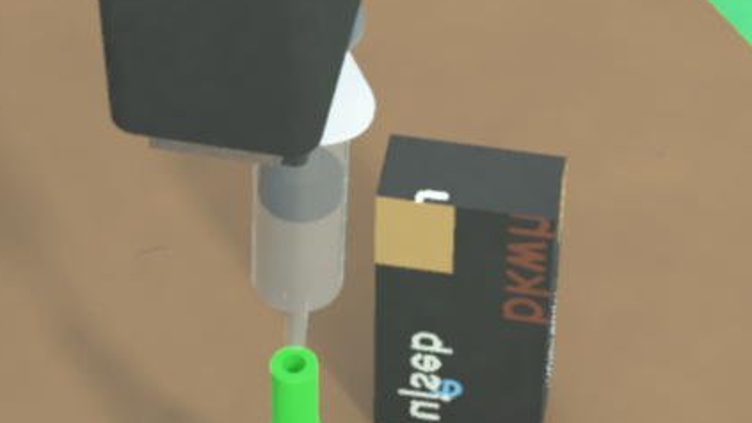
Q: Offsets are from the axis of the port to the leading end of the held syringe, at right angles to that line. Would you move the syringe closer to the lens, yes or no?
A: Yes
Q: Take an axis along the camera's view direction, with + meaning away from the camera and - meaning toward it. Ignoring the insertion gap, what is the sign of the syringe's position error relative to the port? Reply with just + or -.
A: +
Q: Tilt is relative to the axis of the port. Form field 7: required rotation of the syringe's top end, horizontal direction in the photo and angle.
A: Left, 2°
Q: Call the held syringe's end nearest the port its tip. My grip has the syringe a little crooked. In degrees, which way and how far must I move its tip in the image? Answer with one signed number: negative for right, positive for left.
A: -2°
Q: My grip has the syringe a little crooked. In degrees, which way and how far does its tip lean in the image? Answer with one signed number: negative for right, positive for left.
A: 2°
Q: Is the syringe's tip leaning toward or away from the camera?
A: It's leaning toward the camera.
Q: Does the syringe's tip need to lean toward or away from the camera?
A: It needs to lean away from the camera.
